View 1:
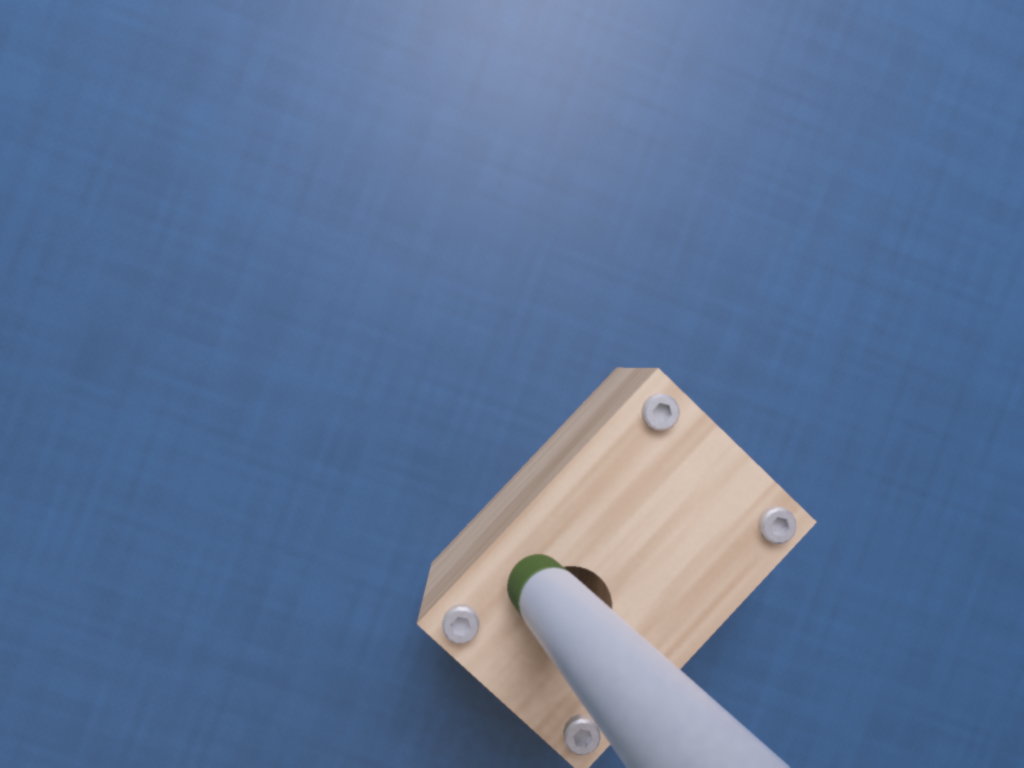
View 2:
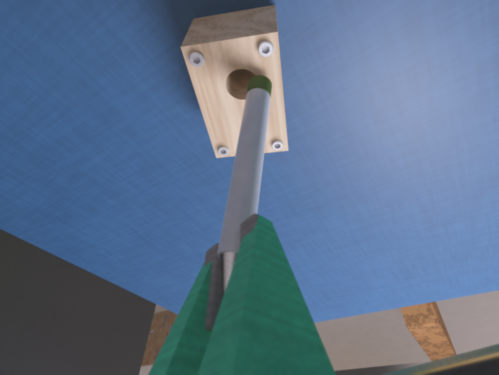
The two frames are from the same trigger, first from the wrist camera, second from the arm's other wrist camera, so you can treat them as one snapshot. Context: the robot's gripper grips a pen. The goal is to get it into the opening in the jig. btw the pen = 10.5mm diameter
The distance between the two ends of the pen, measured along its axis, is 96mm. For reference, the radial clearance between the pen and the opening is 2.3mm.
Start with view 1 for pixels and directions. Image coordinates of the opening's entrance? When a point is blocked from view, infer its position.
[570, 607]
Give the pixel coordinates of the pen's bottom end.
[535, 582]
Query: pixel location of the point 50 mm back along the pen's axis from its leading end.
[678, 743]
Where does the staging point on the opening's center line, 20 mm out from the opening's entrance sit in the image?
[590, 661]
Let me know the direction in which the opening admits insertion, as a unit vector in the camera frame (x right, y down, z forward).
[-0.06, -0.02, 1.00]
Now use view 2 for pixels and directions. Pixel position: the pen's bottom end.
[260, 83]
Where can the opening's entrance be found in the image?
[242, 84]
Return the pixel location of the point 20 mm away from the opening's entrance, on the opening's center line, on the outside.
[239, 109]
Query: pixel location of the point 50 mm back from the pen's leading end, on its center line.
[246, 174]
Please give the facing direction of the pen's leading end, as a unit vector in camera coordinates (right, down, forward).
[0.11, -0.83, 0.55]
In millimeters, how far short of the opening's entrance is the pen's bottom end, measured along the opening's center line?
2 mm
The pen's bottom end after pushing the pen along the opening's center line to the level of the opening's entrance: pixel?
[260, 81]
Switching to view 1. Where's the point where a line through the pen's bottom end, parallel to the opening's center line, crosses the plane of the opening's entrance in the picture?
[533, 578]
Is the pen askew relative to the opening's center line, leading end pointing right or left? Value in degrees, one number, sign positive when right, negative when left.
-10.8
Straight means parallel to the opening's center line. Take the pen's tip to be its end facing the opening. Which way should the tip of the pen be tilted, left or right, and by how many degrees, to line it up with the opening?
Right, 10.8 degrees
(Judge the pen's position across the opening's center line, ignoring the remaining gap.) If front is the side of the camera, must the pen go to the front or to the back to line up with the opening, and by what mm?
To the back, 7 mm.
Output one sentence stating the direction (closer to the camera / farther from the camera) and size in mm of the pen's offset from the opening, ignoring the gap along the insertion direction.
The pen is 7 mm closer to the camera.
